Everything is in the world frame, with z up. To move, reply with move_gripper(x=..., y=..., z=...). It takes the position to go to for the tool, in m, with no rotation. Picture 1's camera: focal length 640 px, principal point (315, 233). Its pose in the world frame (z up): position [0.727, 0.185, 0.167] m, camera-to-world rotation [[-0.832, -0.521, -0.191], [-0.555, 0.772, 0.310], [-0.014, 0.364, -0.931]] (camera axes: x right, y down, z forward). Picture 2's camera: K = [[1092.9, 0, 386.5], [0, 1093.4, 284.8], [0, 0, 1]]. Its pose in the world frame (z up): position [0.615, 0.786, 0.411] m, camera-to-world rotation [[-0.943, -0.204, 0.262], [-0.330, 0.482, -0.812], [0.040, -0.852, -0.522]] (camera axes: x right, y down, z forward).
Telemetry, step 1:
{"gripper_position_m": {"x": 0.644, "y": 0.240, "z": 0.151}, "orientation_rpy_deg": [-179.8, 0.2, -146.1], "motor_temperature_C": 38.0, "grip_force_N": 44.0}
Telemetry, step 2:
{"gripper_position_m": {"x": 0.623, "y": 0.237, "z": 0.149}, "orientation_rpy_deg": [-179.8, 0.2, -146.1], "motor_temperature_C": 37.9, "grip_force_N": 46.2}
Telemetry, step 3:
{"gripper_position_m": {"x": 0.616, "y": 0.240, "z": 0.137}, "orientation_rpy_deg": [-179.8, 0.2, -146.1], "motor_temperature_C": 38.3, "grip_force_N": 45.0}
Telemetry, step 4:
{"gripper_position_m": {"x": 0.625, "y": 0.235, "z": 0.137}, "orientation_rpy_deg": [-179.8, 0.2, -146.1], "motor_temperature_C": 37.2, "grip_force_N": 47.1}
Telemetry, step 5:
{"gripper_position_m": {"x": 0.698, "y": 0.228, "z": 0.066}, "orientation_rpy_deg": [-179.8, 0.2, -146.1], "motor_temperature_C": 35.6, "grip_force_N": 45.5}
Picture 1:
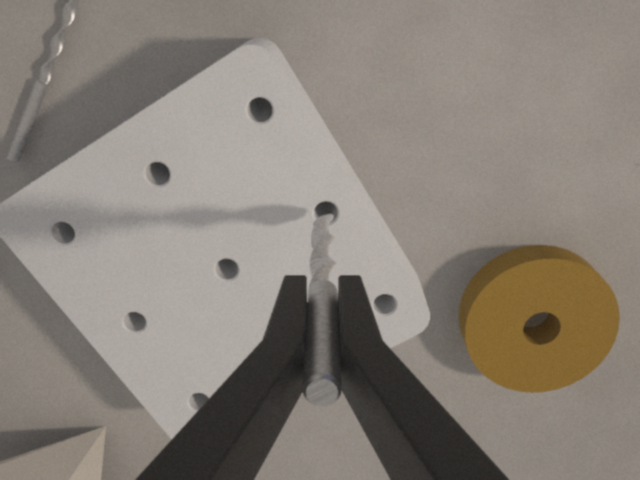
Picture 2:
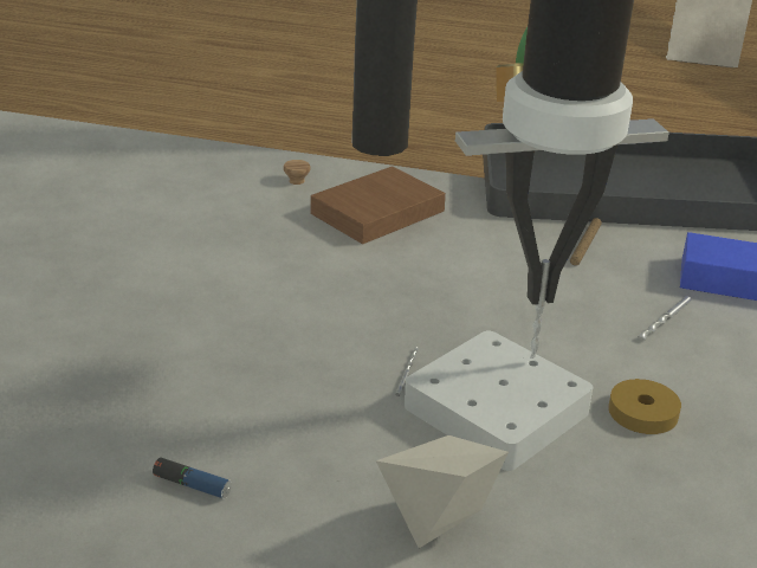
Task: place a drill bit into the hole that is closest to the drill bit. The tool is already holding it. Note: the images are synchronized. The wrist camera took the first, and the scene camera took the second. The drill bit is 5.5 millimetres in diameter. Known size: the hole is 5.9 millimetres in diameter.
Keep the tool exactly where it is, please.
move_gripper(x=0.698, y=0.228, z=0.066)

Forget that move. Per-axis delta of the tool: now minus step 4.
{"x": 0.073, "y": -0.007, "z": -0.071}

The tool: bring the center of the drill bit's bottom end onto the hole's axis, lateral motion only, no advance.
move_gripper(x=0.698, y=0.228, z=0.066)
